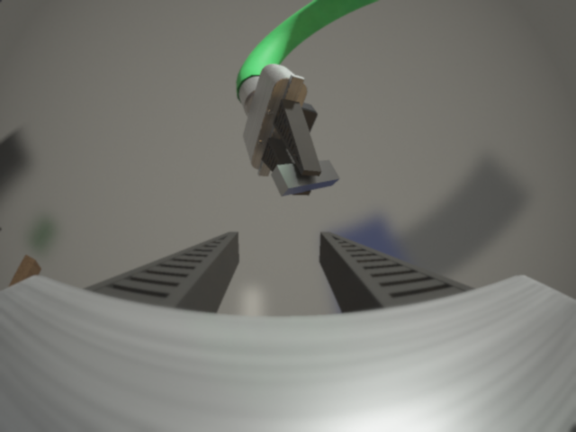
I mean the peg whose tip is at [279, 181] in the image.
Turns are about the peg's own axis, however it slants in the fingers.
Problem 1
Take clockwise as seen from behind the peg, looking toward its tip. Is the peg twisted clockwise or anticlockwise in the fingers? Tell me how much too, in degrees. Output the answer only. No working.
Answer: 16° anticlockwise

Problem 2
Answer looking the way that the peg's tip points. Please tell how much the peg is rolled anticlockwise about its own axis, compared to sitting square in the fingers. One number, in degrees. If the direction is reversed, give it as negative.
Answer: +16

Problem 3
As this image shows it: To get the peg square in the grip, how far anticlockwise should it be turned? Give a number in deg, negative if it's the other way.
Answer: +16

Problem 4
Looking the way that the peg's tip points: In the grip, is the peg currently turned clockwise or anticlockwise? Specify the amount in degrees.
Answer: 16° anticlockwise
